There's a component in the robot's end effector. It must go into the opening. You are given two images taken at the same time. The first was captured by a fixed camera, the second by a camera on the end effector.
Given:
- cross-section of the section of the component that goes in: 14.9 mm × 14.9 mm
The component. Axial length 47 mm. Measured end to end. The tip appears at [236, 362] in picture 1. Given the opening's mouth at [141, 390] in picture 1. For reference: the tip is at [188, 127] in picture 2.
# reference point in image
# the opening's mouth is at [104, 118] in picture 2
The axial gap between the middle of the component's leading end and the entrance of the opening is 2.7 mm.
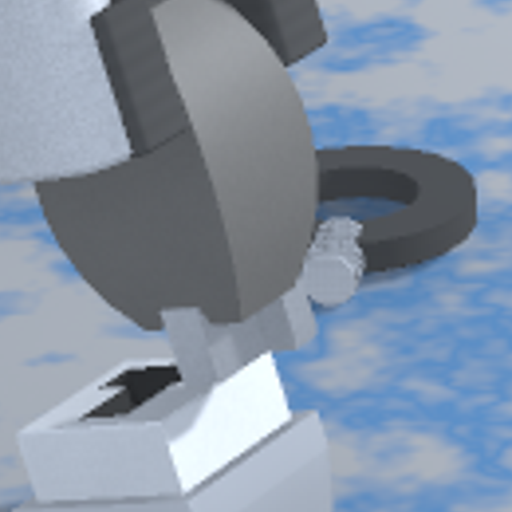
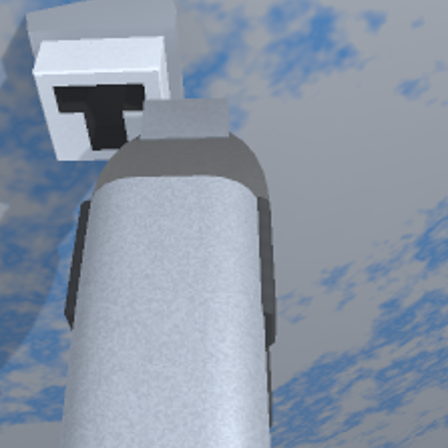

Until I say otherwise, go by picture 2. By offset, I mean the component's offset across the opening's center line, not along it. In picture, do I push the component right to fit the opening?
No
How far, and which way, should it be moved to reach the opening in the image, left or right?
16 mm left
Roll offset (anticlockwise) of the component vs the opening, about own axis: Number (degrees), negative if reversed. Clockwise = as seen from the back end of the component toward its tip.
0
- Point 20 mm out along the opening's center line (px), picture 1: [93, 241]
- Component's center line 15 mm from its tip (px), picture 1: [200, 248]
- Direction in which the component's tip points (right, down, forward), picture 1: [0.32, 0.92, 0.21]
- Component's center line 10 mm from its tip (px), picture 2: [187, 167]
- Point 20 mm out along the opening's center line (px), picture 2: [91, 200]
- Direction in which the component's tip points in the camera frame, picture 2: [-0.05, -0.71, 0.70]
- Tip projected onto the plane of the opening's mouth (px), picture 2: [189, 117]
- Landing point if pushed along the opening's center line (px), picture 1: [243, 383]
